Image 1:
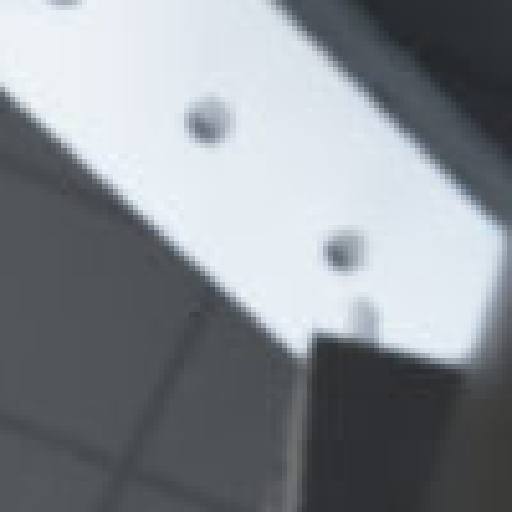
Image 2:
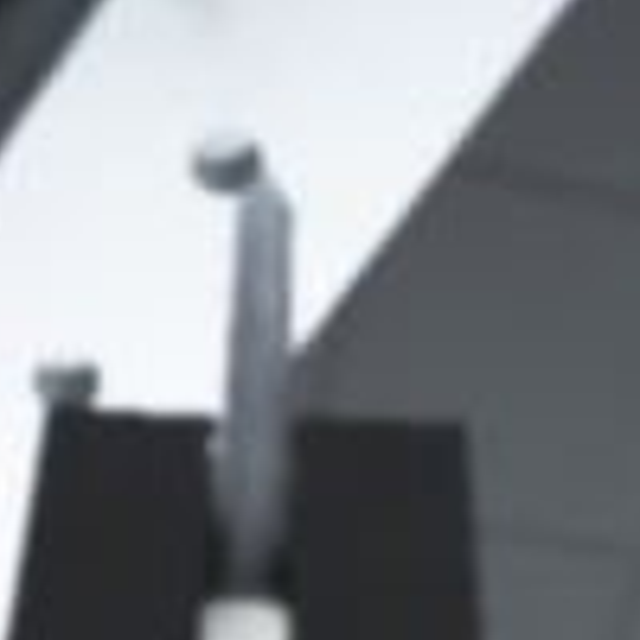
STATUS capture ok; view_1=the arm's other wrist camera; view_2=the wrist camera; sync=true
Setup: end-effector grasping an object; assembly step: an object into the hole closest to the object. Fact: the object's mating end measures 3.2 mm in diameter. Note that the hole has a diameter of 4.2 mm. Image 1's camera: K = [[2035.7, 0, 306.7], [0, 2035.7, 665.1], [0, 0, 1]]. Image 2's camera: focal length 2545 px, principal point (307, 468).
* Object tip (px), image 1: (359, 297)
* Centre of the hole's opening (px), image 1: (346, 251)
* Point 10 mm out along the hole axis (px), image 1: (346, 305)
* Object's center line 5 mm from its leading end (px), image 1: (358, 317)
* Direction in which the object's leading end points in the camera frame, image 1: [0.03, -0.50, 0.86]
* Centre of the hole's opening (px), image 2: (226, 163)
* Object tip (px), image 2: (267, 172)
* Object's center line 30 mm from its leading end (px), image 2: (251, 495)
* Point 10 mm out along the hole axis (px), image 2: (241, 246)
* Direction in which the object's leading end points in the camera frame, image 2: [0.01, -0.56, 0.83]
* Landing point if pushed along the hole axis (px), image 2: (259, 137)
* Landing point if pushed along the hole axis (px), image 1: (358, 274)
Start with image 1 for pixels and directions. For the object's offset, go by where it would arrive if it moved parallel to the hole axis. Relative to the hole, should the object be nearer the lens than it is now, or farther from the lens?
Nearer
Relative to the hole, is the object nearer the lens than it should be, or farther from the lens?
Farther
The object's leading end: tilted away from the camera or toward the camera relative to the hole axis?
Away
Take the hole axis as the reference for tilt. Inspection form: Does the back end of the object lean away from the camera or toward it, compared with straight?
The back end leans 7° toward the camera.
